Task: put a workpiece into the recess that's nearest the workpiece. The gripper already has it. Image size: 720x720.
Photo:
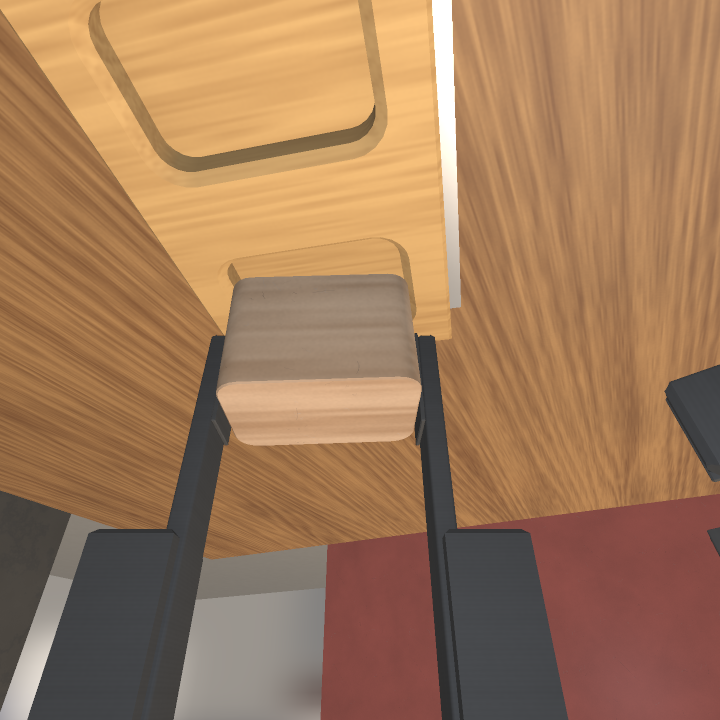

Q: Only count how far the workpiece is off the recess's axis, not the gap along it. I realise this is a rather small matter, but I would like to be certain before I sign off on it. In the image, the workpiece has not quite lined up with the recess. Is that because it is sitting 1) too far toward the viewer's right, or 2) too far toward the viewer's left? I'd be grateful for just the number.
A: 1
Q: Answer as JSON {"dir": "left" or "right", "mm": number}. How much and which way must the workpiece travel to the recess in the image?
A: {"dir": "left", "mm": 0.9}
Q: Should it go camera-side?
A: Yes.
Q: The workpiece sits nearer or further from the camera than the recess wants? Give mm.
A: Further, 1.7 mm.
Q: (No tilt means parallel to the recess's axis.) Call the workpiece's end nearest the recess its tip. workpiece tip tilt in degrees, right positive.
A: -2
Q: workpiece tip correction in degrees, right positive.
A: 2
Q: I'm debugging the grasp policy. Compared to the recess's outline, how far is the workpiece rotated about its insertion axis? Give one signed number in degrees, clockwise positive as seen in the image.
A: 11°
